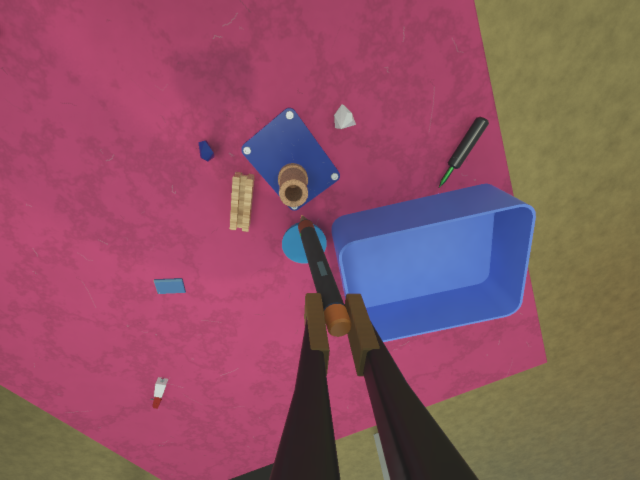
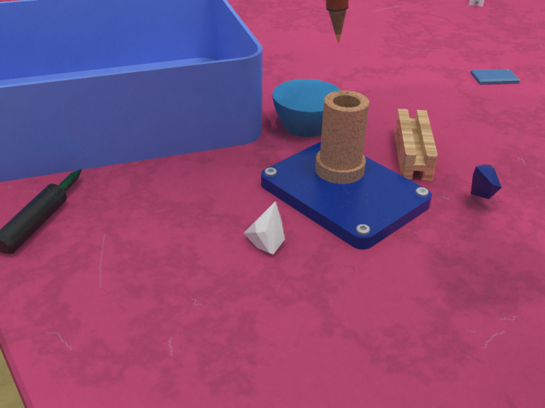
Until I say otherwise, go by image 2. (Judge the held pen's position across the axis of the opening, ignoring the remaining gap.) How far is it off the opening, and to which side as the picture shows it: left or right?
6.7 mm to the left
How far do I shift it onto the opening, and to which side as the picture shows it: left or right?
6.7 mm to the right
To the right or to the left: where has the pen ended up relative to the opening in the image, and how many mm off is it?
To the left, 6.7 mm
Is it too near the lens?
No
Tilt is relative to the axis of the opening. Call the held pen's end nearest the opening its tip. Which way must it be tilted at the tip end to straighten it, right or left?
left
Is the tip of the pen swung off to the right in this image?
Yes.
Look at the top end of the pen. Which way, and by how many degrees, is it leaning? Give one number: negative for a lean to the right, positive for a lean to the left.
+6.8°
